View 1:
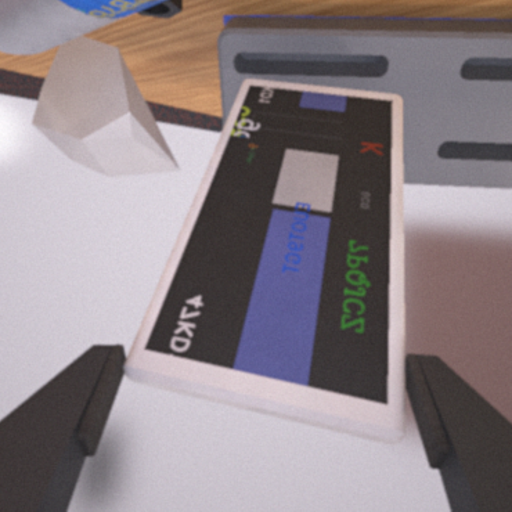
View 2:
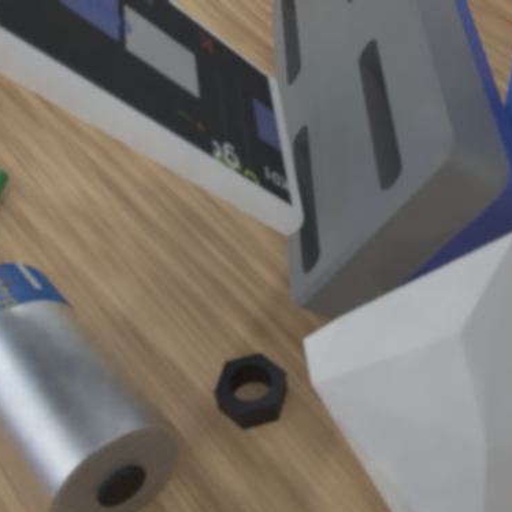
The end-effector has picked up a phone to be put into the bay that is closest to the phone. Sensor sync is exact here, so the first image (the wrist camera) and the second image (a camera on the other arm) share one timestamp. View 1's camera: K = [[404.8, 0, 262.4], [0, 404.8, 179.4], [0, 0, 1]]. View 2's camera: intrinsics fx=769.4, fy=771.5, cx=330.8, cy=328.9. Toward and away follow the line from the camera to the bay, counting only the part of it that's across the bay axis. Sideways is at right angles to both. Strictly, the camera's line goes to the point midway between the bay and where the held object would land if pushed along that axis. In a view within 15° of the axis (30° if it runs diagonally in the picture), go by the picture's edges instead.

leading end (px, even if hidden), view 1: (320, 92)
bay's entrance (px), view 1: (309, 64)
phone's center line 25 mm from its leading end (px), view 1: (310, 141)
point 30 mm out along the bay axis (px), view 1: (310, 99)
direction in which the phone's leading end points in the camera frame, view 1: [0.21, -0.74, 0.64]
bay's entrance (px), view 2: (305, 194)
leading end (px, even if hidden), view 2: (282, 154)
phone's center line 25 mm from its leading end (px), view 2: (213, 107)
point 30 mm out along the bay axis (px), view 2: (208, 149)
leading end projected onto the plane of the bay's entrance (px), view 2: (316, 170)
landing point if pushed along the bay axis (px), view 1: (319, 80)

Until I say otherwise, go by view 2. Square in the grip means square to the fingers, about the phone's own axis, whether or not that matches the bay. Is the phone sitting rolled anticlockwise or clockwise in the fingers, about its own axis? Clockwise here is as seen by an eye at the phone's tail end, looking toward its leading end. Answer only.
anticlockwise

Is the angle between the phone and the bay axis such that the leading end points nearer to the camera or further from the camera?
further

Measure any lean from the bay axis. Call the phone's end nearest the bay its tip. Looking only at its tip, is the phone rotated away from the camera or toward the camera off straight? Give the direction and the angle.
Away from the camera, 14°

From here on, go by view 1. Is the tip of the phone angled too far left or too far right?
Too far right

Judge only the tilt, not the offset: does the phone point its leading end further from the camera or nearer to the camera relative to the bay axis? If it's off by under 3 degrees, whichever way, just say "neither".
nearer

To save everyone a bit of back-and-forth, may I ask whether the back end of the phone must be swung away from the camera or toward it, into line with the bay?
Toward

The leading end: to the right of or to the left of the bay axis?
right
